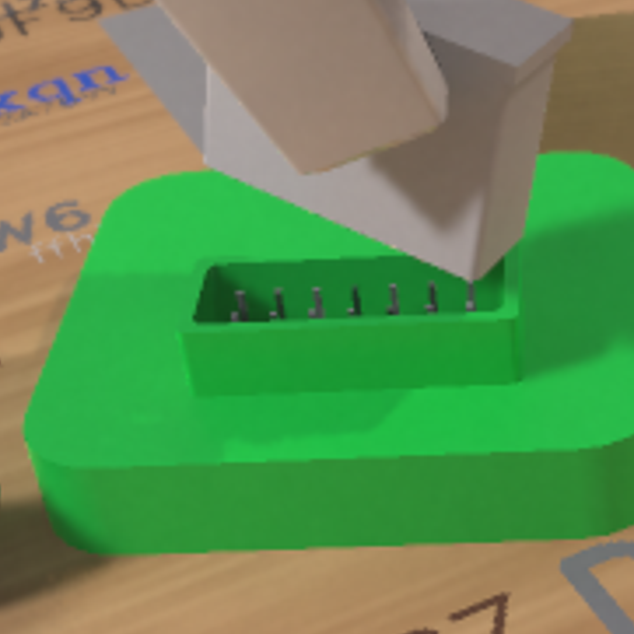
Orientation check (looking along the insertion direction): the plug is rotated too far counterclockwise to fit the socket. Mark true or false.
False
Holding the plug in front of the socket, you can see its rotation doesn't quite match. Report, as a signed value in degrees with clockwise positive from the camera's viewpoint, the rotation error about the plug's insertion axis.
+27 degrees
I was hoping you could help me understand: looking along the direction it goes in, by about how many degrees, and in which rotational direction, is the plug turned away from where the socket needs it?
27° clockwise
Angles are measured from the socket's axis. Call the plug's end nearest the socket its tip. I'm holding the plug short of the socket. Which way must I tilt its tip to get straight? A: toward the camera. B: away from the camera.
A
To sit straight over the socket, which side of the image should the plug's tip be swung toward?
Right
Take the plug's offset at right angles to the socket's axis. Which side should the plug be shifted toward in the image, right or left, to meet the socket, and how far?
Left, 2.4 mm
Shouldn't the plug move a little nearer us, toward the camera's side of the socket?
No
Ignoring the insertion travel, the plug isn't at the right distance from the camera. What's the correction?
Move it farther from the camera.
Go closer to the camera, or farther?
Farther.
